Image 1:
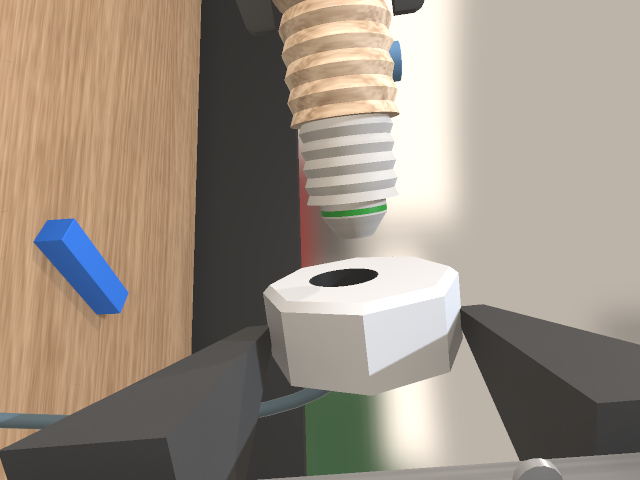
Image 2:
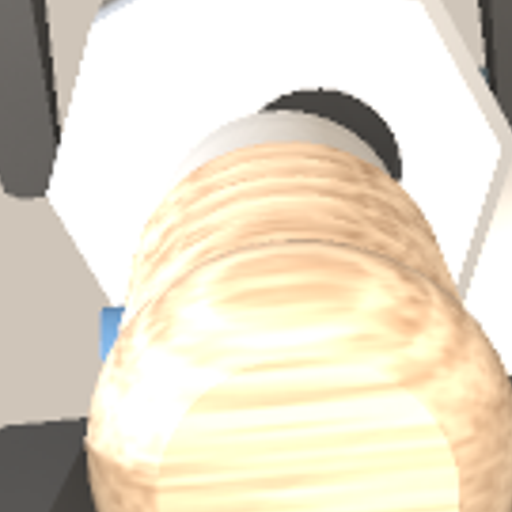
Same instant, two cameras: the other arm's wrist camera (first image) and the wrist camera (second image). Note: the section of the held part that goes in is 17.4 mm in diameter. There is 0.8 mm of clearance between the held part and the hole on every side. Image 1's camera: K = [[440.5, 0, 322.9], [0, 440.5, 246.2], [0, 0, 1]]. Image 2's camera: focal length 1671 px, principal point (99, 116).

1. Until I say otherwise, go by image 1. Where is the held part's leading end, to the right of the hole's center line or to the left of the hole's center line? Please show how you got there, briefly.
Leading end at (356, 235), hole at (343, 277)
Gap along the axis ≈ 11.0 mm
Pushed straight in, it lands at (360, 275)
Its miss has a component of 17.3 px to the right
Scale that way ≈ 3.68 px/mm
Offset = 17.3 / 3.68 = 4.7 mm
Answer: Right
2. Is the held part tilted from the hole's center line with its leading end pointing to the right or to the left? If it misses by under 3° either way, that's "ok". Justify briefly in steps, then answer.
Leading end at (356, 235)
50 mm back along its center line: (336, 37)
If it were straight, that would be at (335, 37)
The difference has a component of 0.9 px to the right
At about 4.04 px/mm, that's 0.9 / 4.04 = 0.2 mm
Its back end leans asin(0.2 / 50) = 0° that way
Answer: ok
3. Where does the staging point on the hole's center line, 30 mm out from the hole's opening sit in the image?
(330, 166)
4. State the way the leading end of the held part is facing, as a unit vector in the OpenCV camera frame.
[0.11, 0.98, 0.17]
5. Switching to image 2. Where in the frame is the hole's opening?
(316, 170)
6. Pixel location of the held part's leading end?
(277, 202)
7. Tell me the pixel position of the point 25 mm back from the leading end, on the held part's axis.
(285, 277)
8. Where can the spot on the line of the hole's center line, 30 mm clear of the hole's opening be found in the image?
(333, 252)
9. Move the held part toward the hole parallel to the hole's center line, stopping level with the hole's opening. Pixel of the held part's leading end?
(274, 175)
